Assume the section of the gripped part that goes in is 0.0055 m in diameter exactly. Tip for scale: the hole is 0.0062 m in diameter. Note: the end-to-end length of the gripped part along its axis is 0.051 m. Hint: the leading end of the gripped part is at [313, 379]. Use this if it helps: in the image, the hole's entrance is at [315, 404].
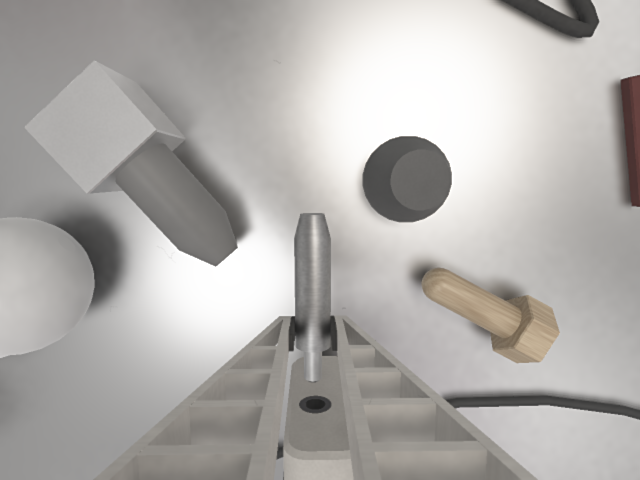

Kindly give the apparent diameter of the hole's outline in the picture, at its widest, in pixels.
20 px
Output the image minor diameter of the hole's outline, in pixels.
11 px
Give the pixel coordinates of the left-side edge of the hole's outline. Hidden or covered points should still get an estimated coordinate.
[305, 404]
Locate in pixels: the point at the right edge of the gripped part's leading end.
[319, 379]
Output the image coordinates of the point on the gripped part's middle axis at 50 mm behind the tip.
[312, 215]
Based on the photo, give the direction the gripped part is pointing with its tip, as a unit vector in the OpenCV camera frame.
[0.00, 0.99, 0.15]
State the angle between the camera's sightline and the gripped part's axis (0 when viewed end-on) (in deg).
63°
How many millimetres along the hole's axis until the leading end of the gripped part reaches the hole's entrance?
7.8 mm
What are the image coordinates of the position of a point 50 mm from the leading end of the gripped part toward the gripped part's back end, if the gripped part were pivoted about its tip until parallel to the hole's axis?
[312, 215]
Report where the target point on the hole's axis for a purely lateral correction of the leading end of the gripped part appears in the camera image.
[315, 380]
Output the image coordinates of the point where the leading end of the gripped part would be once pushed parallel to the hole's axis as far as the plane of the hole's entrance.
[313, 403]
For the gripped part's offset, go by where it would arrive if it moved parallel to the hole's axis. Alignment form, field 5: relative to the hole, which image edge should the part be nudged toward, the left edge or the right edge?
Right edge
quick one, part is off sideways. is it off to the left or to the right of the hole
to the left
